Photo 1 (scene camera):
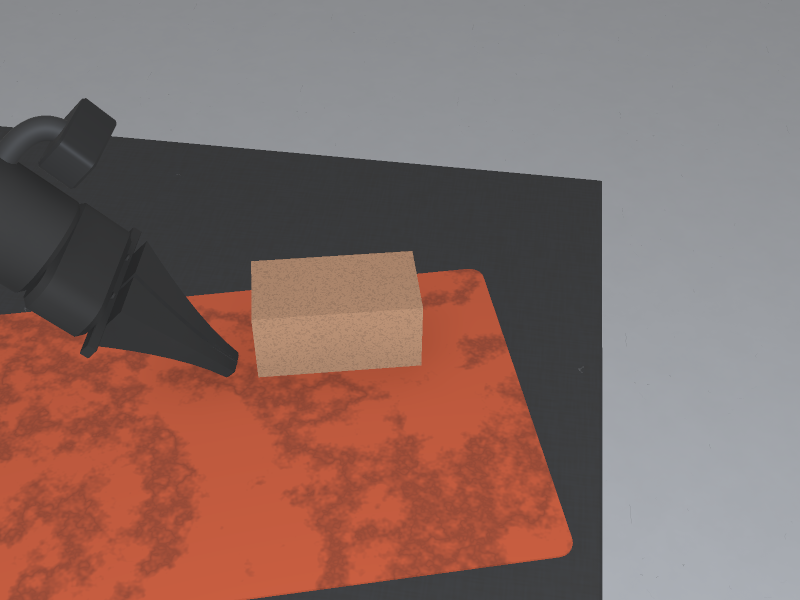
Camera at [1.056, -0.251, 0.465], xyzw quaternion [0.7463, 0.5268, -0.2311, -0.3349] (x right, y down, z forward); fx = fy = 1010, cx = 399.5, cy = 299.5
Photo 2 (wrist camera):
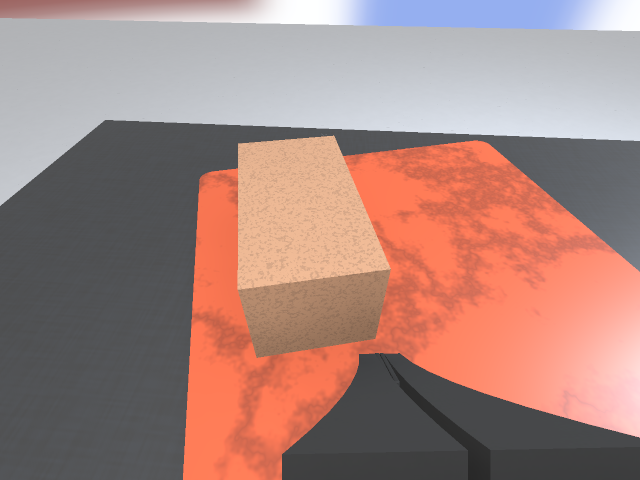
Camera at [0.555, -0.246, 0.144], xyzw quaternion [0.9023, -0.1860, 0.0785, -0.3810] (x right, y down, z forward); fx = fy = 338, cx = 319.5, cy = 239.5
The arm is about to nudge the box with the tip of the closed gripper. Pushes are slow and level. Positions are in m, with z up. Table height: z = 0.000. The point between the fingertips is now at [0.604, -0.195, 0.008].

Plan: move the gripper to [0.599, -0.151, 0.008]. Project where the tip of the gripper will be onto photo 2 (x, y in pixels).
[325, 287]

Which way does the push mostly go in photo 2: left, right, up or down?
up

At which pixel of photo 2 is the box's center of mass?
[300, 232]

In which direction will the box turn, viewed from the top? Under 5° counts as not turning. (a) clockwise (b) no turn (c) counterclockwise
b

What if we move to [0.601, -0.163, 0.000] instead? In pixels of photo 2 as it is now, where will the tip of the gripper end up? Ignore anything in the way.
[339, 313]

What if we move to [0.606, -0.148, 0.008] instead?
[336, 279]

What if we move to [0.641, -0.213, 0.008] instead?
[479, 366]
